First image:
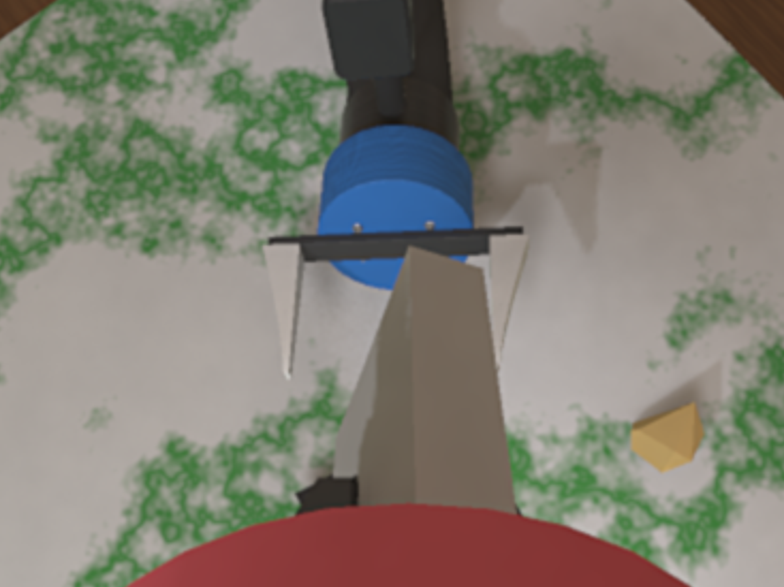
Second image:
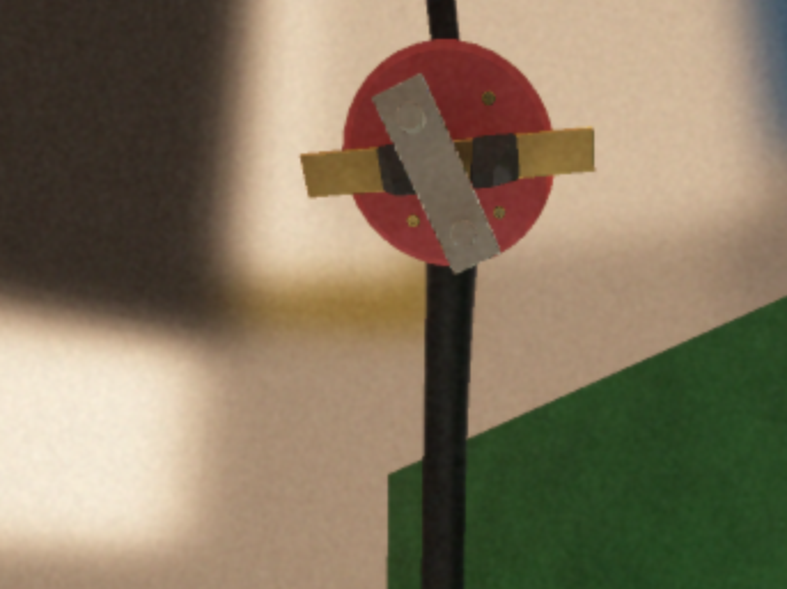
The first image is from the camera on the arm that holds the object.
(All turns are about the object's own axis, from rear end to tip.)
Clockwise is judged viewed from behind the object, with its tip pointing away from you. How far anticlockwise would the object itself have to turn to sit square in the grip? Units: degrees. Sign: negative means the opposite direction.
+19.0

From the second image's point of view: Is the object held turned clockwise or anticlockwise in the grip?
anticlockwise

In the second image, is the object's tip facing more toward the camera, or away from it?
toward
